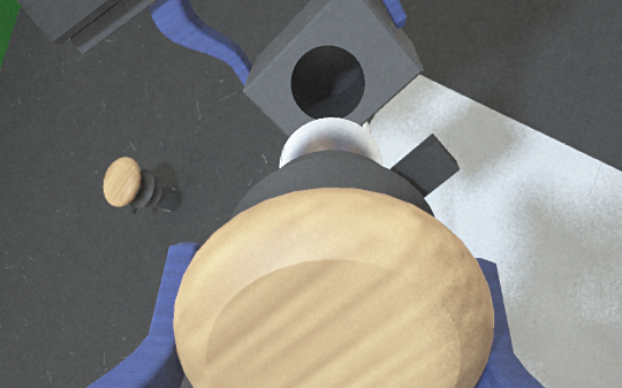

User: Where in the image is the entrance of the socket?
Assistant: (327, 84)
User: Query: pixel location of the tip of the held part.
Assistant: (331, 166)
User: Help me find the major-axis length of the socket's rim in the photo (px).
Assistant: 76 px
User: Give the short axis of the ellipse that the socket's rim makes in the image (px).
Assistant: 74 px
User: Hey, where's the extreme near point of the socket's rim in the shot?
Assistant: (327, 45)
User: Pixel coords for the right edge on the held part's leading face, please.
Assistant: (380, 166)
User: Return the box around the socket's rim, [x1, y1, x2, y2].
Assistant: [291, 45, 364, 121]
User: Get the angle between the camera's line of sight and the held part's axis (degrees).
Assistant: 23°
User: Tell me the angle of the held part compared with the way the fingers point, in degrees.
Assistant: 16°
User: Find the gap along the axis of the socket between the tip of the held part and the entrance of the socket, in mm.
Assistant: 65 mm
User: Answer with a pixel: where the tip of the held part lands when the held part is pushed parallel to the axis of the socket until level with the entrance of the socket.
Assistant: (330, 74)
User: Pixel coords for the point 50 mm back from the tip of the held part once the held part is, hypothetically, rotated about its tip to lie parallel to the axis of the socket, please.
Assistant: (332, 311)
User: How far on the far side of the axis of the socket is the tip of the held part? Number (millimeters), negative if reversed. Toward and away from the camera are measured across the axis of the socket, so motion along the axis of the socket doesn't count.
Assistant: -3
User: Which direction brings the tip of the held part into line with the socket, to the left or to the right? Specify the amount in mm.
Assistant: left, 1 mm
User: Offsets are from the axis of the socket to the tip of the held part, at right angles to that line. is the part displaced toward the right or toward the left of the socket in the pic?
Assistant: toward the right
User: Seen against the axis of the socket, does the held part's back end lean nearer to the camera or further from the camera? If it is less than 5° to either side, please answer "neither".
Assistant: neither
